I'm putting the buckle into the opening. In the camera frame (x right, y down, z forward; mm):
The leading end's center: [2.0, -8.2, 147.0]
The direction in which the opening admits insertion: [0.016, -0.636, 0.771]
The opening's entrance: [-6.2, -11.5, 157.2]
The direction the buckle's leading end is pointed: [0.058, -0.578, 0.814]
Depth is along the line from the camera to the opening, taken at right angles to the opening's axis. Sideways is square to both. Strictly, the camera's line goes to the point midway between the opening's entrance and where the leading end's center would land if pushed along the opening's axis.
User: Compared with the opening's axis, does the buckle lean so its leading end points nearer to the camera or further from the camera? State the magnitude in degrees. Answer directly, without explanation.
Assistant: 4° further
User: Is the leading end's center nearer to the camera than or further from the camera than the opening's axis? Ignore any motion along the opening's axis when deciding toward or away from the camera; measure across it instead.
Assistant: nearer
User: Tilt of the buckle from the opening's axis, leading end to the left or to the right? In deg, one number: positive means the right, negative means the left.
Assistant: 3
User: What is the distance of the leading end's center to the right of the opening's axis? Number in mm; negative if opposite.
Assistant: 8.2
